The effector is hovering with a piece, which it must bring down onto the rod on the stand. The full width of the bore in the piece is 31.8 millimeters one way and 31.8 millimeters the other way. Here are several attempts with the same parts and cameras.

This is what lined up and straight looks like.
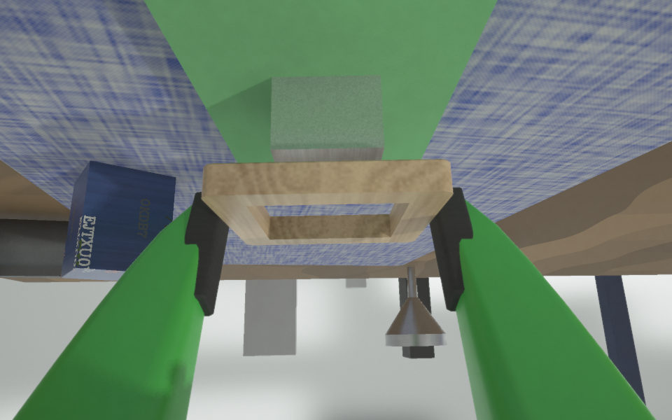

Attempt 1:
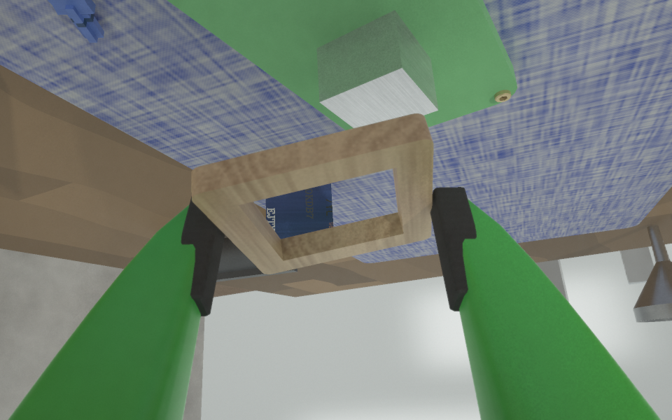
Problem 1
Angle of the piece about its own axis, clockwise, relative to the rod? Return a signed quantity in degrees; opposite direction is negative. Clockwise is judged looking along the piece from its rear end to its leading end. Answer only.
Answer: 24

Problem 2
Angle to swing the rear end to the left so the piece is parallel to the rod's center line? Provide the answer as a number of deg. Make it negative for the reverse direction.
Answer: 7

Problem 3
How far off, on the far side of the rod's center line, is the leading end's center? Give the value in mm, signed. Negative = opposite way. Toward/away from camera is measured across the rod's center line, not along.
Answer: -10.5
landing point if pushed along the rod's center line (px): (321, 89)

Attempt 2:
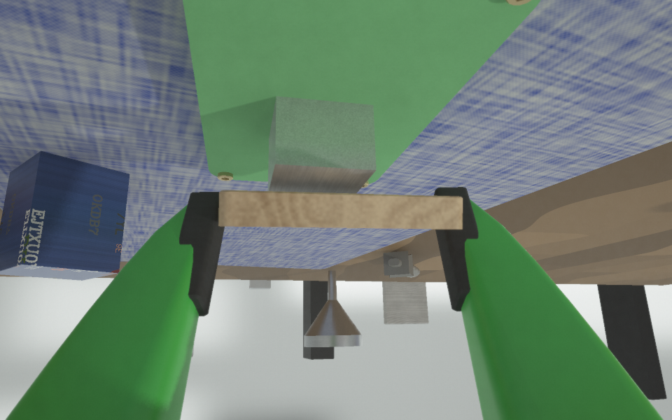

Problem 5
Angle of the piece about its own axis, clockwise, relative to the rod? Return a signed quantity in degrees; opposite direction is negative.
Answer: -1

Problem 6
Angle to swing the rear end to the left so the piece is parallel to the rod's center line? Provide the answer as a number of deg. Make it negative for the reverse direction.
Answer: -2

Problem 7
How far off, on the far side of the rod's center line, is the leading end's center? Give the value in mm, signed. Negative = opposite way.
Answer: -10.5
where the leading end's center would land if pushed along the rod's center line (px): (327, 169)

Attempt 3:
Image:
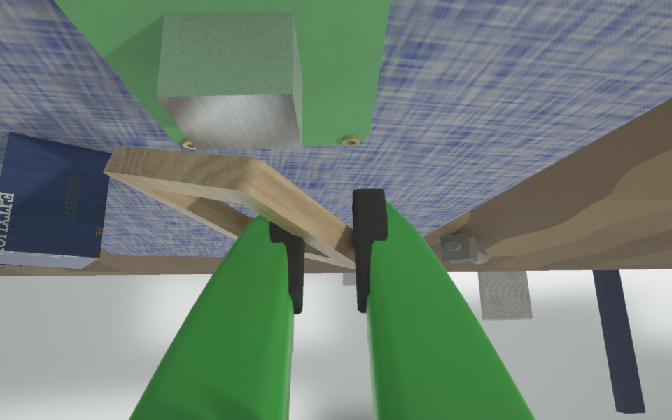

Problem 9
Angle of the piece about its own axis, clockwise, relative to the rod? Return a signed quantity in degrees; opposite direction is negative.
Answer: -31

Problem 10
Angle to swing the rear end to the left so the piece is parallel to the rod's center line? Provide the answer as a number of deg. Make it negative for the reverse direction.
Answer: -19

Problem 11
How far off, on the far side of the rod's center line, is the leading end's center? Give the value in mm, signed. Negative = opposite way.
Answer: 16.3
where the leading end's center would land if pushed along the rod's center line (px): (252, 156)

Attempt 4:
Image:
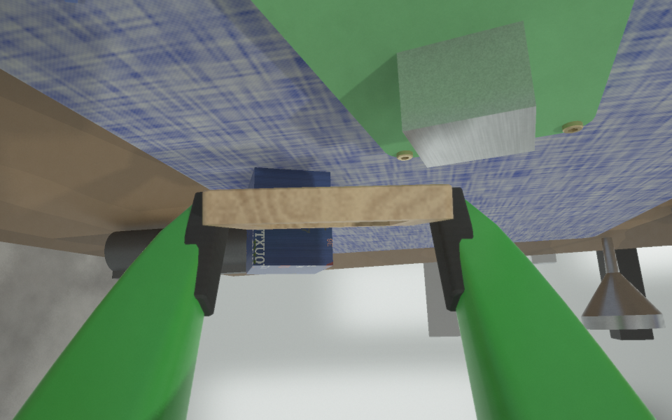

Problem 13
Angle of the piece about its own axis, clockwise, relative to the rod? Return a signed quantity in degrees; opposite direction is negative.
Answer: 23

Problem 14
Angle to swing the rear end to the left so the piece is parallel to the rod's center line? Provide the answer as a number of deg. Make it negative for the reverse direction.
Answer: -2

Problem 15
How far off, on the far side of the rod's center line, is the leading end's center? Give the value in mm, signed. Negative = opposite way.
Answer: 7.9
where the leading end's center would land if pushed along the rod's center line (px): (327, 166)

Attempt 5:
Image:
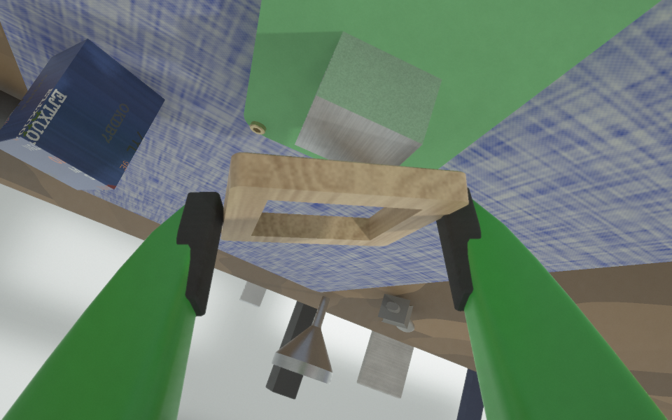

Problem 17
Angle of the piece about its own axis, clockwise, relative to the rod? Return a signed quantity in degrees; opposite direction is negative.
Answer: 1

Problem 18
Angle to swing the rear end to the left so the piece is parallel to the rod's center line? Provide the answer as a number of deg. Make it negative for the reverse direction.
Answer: 20

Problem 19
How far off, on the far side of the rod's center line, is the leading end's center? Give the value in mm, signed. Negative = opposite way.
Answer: 6.3
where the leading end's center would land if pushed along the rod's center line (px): (343, 154)

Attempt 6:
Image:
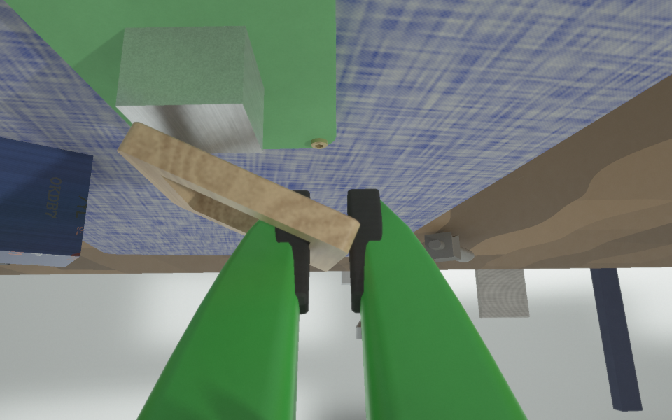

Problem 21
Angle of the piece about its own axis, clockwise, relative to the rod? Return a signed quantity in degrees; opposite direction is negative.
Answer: 7

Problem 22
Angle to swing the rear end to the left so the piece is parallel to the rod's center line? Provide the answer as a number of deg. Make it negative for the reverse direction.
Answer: -24

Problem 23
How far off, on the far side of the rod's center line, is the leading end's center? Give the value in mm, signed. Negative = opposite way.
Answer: 7.9
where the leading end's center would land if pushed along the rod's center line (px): (256, 150)

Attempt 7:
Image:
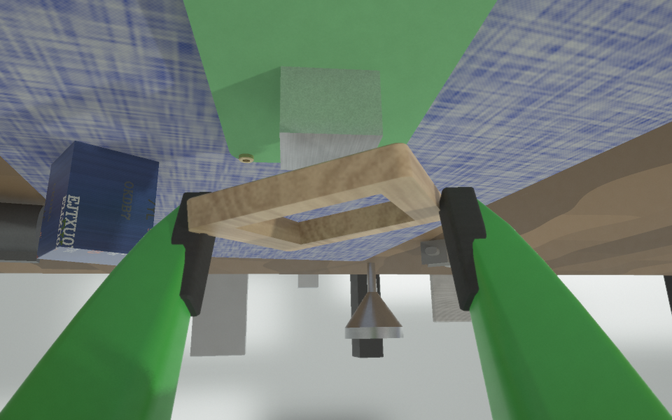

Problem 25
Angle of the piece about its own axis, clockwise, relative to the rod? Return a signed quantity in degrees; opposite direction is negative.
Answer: -28

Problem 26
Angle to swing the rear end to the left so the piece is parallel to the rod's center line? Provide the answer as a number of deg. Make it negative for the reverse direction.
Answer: 7

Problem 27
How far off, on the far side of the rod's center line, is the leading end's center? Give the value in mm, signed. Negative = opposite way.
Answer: -7.8
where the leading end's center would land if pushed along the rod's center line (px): (328, 141)
